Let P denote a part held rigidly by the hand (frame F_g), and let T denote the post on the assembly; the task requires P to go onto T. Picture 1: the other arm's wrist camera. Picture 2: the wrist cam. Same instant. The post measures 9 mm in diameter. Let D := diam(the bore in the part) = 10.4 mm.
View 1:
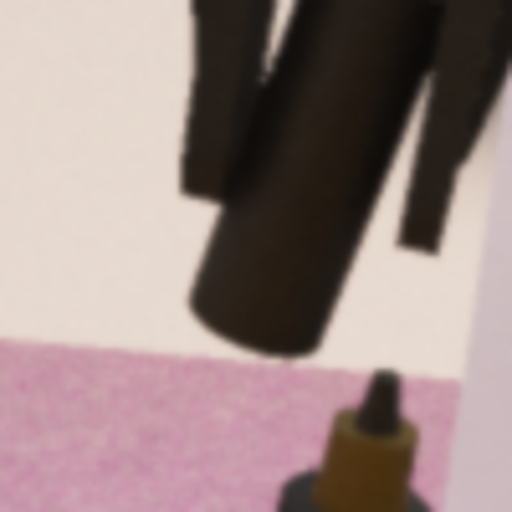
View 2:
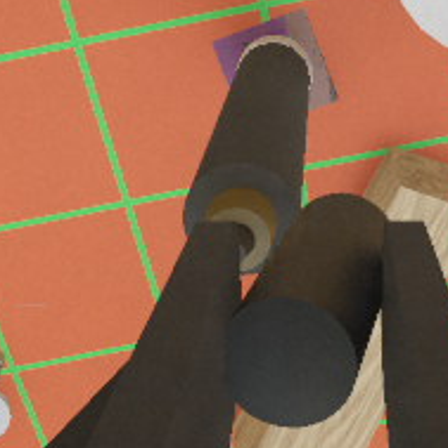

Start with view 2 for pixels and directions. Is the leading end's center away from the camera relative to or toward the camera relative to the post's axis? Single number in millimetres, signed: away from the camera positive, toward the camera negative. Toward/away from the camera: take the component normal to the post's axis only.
-3.2
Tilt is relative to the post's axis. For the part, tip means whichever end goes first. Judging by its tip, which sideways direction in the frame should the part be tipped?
Left
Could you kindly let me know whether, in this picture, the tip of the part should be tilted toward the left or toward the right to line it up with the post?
The tip should be tilted toward the left.
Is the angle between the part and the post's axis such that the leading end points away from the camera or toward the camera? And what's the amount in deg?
Toward, 1°
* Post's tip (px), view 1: (388, 374)
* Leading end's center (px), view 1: (253, 323)
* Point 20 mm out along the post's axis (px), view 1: (436, 166)
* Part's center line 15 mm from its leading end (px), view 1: (310, 173)
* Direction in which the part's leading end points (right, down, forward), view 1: [-0.35, 0.80, 0.48]
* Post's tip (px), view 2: (233, 254)
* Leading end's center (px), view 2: (342, 245)
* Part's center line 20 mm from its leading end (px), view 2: (313, 307)
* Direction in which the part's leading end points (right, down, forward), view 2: [0.16, -0.36, 0.92]
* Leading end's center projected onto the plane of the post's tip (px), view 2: (342, 238)
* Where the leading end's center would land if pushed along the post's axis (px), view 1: (248, 350)
